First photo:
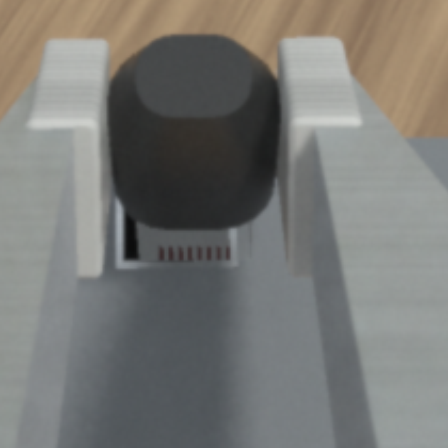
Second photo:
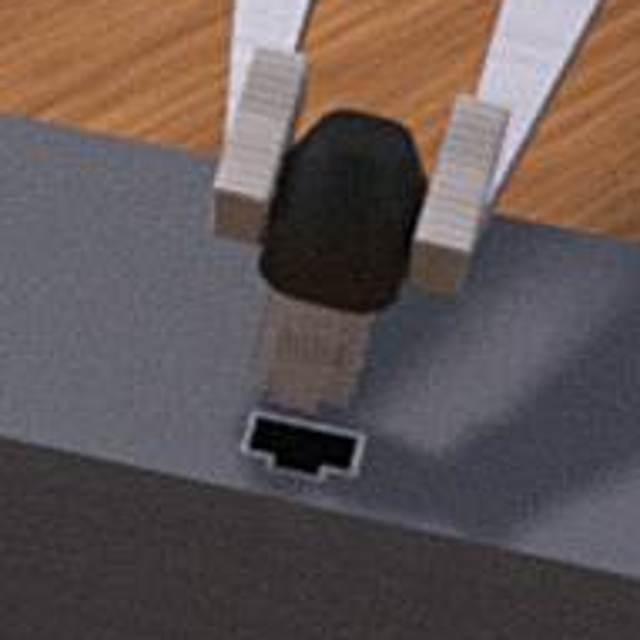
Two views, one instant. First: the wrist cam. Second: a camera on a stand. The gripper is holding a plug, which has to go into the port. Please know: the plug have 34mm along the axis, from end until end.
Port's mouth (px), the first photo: (176, 231)
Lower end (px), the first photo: (194, 231)
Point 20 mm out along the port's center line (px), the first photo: (182, 155)
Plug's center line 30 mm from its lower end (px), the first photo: (193, 97)
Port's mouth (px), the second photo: (303, 443)
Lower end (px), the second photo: (301, 381)
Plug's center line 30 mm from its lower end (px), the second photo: (357, 166)
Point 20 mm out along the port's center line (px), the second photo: (333, 301)
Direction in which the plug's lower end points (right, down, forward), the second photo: [-0.08, 0.73, 0.68]
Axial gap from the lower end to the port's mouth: 6.6 mm
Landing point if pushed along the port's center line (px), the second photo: (292, 427)
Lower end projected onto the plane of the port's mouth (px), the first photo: (192, 254)

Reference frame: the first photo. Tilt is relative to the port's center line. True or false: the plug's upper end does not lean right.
true

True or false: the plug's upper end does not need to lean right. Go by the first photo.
false

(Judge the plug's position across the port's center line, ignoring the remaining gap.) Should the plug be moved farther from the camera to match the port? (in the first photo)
Yes

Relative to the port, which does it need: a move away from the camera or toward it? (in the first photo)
away

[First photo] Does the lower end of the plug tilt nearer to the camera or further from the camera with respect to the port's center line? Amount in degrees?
Nearer, 1 degree

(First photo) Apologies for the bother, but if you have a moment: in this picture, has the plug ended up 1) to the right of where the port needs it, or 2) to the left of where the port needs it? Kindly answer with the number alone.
1

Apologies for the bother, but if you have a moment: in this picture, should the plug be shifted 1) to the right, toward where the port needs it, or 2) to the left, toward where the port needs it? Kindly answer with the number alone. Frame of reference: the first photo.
2

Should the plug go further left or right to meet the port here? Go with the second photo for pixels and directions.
right
